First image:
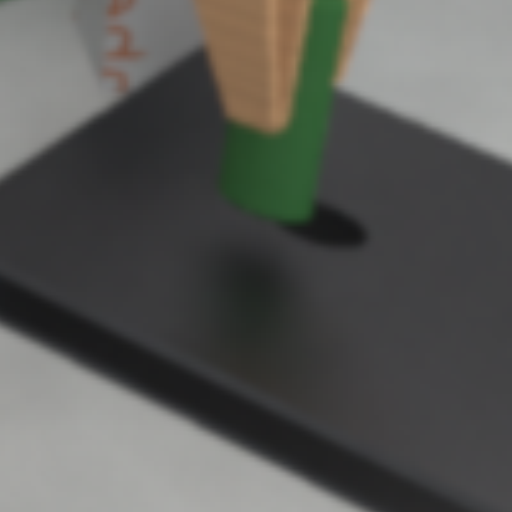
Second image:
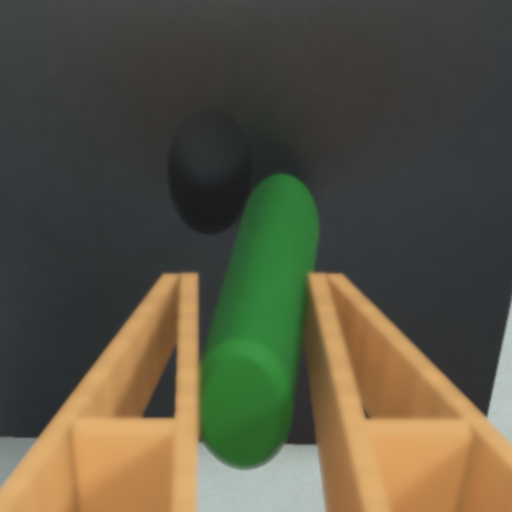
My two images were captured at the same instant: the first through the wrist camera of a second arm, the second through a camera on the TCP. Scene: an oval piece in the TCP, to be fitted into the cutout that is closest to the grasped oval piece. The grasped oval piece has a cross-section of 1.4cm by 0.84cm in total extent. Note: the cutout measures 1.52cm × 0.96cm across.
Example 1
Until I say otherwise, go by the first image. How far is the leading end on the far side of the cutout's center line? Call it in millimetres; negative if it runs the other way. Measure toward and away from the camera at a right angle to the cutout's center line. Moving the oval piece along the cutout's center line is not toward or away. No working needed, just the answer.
-5.0
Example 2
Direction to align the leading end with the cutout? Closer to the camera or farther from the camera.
farther
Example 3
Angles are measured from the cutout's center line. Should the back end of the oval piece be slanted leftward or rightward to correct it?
It should be slanted leftward.
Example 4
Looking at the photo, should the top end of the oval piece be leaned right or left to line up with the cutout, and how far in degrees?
Left, 1.8°
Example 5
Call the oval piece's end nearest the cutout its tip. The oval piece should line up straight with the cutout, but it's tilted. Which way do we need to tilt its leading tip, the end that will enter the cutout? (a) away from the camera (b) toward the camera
a
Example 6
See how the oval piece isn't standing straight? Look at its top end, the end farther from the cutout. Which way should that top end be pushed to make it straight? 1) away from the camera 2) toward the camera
2
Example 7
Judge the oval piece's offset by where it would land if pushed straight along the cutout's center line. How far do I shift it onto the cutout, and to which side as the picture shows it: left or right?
7.5 mm to the right
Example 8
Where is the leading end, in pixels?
(262, 206)
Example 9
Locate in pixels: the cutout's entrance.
(316, 222)
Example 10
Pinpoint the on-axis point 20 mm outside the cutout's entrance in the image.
(336, 95)
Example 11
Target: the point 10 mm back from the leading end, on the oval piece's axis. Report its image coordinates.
(274, 137)
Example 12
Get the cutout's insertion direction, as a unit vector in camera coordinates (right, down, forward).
[-0.06, 0.77, 0.64]
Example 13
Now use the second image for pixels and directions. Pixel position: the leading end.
(280, 228)
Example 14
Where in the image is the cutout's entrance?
(209, 174)
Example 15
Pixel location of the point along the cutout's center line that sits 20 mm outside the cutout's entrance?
(205, 260)
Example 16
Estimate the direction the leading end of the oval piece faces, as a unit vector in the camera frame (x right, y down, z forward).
[0.19, -0.54, 0.82]
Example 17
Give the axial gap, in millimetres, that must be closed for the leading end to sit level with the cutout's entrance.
4.6 mm
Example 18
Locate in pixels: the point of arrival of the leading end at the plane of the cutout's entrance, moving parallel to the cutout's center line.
(279, 209)
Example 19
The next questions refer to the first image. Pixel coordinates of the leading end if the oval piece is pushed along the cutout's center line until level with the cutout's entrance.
(258, 235)
